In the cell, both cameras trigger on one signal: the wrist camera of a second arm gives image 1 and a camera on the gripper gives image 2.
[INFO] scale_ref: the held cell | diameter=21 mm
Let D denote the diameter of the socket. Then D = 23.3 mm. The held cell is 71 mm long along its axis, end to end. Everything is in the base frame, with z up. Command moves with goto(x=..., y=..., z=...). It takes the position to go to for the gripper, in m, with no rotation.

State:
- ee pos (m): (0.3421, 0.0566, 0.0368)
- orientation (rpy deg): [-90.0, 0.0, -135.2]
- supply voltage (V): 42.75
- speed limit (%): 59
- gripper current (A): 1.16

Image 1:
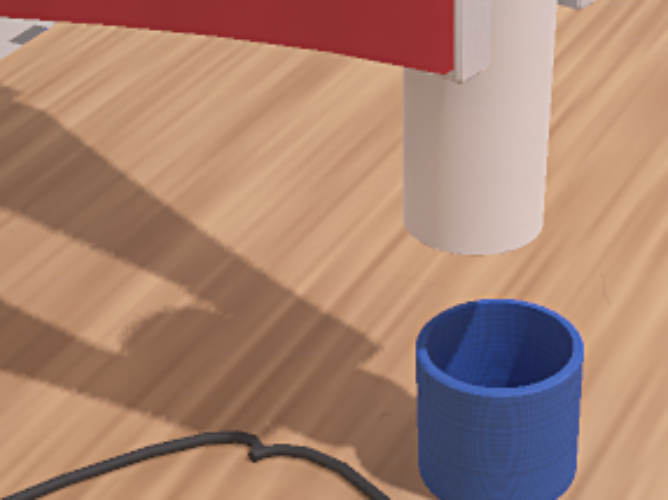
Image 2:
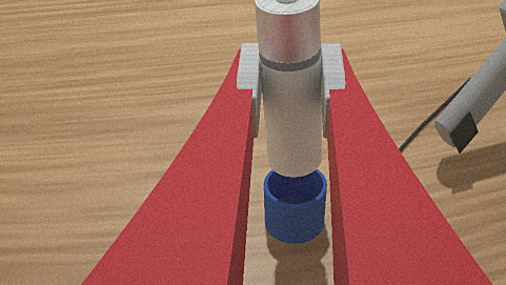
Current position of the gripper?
(0.3421, 0.0566, 0.0368)
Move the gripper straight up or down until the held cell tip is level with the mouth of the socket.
goto(x=0.3421, y=0.0566, z=0.0172)
